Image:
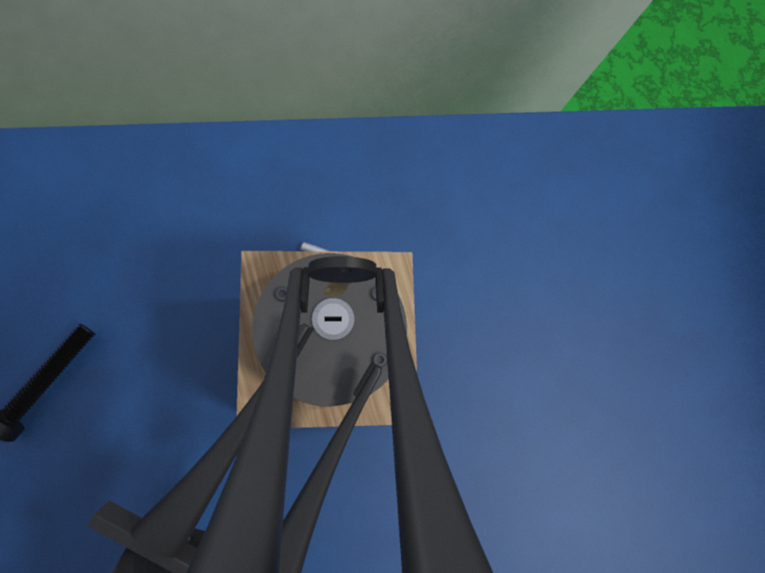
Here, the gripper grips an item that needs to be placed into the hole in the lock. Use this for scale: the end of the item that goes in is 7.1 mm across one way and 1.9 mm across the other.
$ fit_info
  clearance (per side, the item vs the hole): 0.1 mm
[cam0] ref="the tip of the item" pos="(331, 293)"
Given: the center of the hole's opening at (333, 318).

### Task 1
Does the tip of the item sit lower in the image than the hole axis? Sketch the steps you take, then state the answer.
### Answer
Tip at (331, 293), hole at (333, 318)
Gap along the axis ≈ 48.8 mm
Pushed straight in, it lands at (327, 316)
Its miss has a component of 2.2 px toward the top of the picture
Scale that way ≈ 2.37 px/mm
Offset = 2.2 / 2.37 = 0.9 mm
So: no
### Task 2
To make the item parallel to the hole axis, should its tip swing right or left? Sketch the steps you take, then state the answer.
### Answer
Tip at (331, 293)
30 mm back along its center line: (342, 271)
If it were straight, that would be at (335, 271)
The difference has a component of 6.9 px right
At about 3.57 px/mm, that's 6.9 / 3.57 = 1.9 mm
Its tail end leans asin(1.9 / 30) = 4° that way, so its tip points left
So: right
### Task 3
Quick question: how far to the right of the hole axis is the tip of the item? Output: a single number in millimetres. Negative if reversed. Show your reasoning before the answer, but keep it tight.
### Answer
Tip at (331, 293), hole at (333, 318)
Gap along the axis ≈ 48.8 mm
Pushed straight in, it lands at (327, 316)
Its miss has a component of 5.7 px left
Scale that way ≈ 2.41 px/mm
Offset = 5.7 / 2.41 = 2.4 mm
So: -2.4
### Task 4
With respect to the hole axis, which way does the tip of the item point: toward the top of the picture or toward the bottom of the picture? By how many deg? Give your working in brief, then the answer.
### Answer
Tip at (331, 293)
30 mm back along its center line: (342, 271)
If it were straight, that would be at (335, 271)
The difference has a component of 0.8 px toward the top of the picture
At about 3.45 px/mm, that's 0.8 / 3.45 = 0.2 mm
Its tail end leans asin(0.2 / 30) = 0° that way
So: 0 degrees
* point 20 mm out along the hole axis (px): (335, 310)
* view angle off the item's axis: 13 degrees
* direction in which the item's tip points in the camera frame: [-0.18, 0.23, 0.96]
